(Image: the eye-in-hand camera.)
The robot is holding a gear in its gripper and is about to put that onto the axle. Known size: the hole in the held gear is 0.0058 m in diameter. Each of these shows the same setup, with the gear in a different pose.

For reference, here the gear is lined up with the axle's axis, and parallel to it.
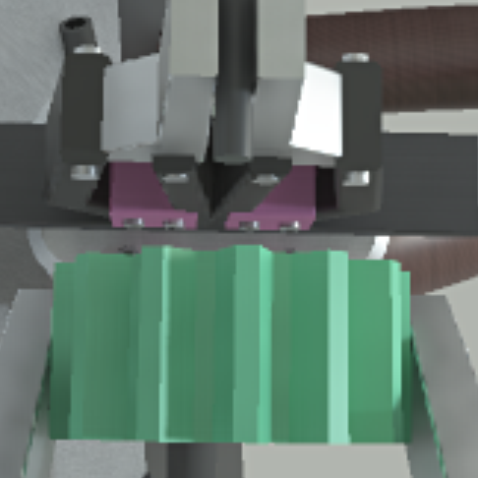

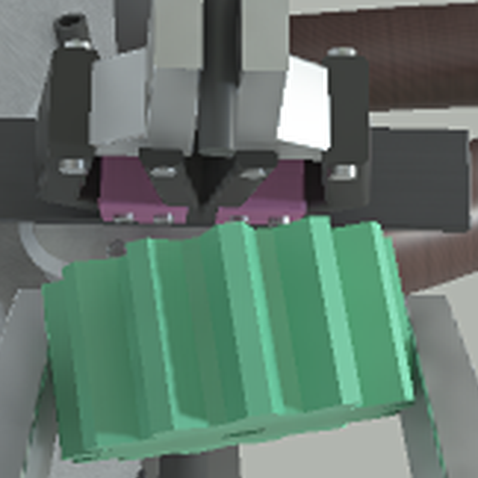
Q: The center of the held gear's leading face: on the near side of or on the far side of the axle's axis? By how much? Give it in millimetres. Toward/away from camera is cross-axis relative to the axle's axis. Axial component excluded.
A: 0.2 mm to the near side
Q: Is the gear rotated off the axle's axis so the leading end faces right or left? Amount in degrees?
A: 10° left
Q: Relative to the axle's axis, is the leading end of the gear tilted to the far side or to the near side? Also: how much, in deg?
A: 5° to the far side
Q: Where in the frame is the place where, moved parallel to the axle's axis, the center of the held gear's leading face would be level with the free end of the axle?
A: [218, 151]
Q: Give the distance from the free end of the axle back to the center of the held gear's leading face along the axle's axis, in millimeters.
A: 15.6

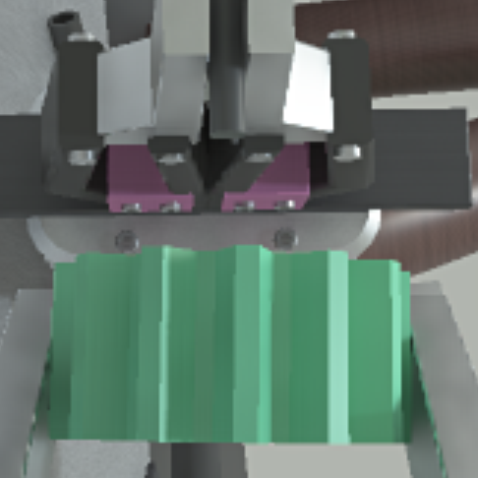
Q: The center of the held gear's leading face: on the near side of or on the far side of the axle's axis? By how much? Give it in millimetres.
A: 4.0 mm to the near side
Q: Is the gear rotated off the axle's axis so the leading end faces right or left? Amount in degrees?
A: 2° right
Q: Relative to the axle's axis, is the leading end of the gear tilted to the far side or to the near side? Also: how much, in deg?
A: 0°
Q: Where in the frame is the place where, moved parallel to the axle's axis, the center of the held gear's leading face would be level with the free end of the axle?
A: [227, 128]
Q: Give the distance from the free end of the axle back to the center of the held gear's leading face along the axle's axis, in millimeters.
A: 19.3

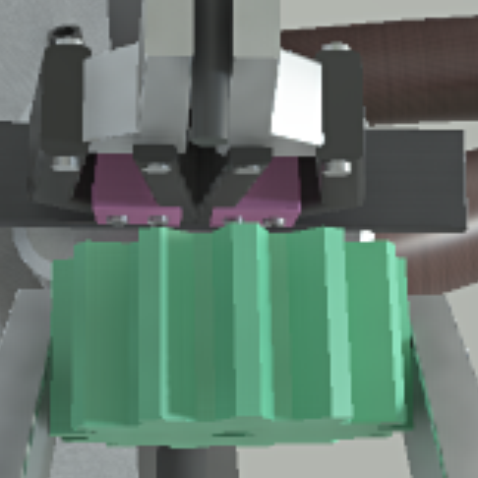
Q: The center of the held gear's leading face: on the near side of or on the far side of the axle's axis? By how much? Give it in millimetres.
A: 1.7 mm to the far side
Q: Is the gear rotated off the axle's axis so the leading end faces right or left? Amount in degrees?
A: 2° left
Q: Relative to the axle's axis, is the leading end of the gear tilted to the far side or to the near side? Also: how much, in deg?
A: 4° to the far side
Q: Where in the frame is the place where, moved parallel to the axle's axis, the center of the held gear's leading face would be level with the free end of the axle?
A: [229, 144]
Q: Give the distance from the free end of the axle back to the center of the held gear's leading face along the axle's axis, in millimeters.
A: 16.5

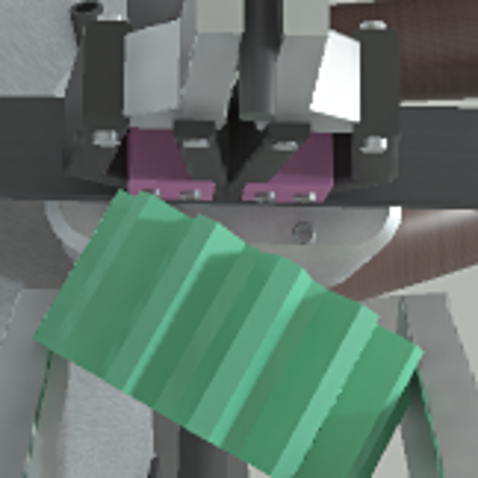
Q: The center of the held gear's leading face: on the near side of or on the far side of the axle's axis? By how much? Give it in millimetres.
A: 1.3 mm to the near side
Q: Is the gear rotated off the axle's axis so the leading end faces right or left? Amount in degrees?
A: 28° right
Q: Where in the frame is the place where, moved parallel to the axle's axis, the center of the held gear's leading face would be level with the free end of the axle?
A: [272, 114]
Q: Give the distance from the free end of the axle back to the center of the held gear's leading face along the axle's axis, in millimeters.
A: 22.2

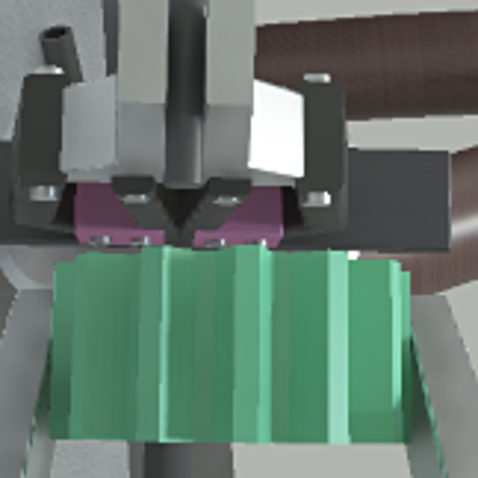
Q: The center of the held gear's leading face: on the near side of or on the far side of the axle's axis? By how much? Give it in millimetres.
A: 0.2 mm to the far side
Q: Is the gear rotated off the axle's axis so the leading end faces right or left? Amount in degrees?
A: 0°
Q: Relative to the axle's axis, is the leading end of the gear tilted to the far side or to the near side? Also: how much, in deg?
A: 0°
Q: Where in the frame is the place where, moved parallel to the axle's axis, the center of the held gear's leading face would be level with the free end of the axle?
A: [232, 186]
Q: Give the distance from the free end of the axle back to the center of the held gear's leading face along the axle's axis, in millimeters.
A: 11.3

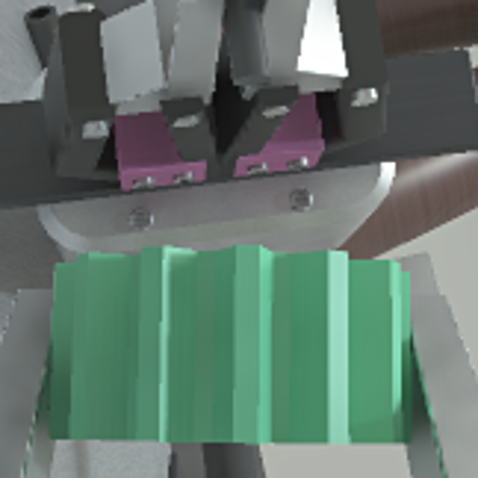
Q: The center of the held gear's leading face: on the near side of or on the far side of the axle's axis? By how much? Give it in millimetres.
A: 1.3 mm to the far side
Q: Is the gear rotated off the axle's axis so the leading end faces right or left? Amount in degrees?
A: 9° right
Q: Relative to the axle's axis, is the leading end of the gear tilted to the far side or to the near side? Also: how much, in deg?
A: 1° to the far side
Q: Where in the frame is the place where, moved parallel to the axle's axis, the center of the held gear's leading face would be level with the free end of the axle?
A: [206, 89]
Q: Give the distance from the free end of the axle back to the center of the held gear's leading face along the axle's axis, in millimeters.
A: 24.8

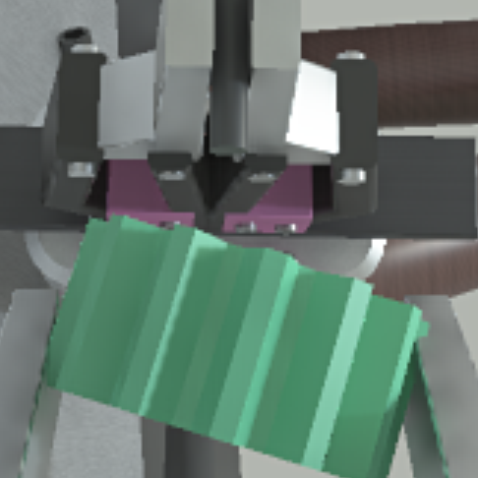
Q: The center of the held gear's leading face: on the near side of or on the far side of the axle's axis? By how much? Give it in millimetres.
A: 0.2 mm to the far side
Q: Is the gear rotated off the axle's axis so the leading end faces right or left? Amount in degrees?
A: 16° right
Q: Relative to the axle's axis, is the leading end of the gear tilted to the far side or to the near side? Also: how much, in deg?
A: 1° to the near side
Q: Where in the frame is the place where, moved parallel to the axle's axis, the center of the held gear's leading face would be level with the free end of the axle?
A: [258, 151]
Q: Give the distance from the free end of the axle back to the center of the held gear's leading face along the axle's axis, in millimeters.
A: 16.5
